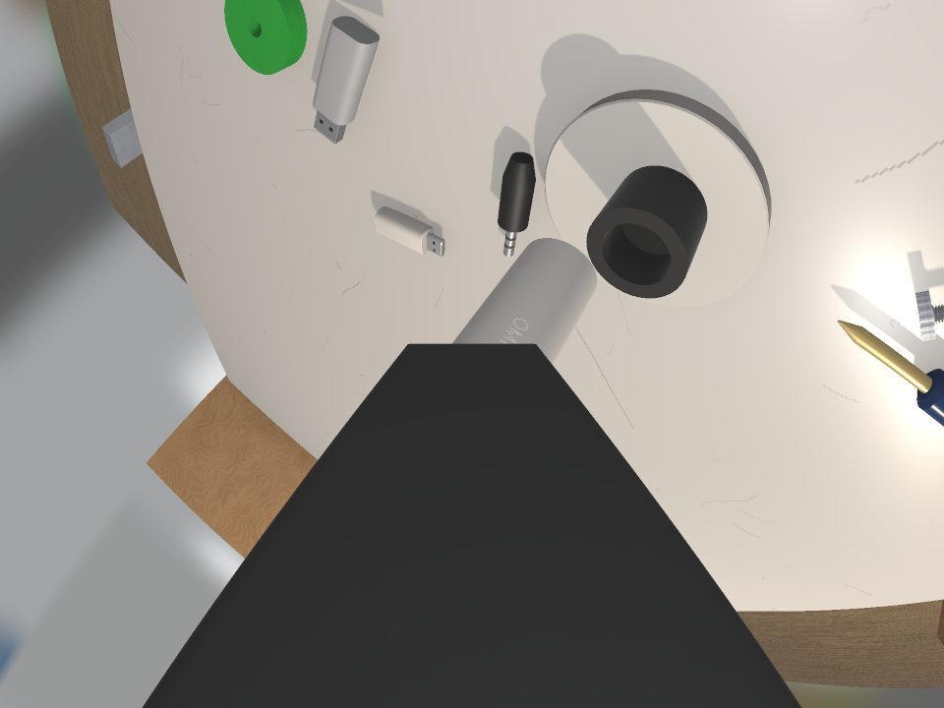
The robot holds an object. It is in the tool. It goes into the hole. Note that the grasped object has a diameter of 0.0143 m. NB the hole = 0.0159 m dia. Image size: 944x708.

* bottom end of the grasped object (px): (560, 270)
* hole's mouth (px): (635, 255)
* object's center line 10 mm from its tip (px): (534, 307)
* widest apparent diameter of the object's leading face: 82 px
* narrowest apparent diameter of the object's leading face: 55 px
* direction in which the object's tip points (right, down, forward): [0.51, -0.71, 0.48]
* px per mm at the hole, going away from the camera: 3.5
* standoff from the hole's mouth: 22 mm
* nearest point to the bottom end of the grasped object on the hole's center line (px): (596, 322)
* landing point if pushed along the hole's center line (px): (605, 208)

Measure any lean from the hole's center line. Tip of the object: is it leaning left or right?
Left.

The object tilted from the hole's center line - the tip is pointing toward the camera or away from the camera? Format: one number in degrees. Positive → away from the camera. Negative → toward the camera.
-1

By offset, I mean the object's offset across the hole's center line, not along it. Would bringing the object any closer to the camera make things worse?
Yes
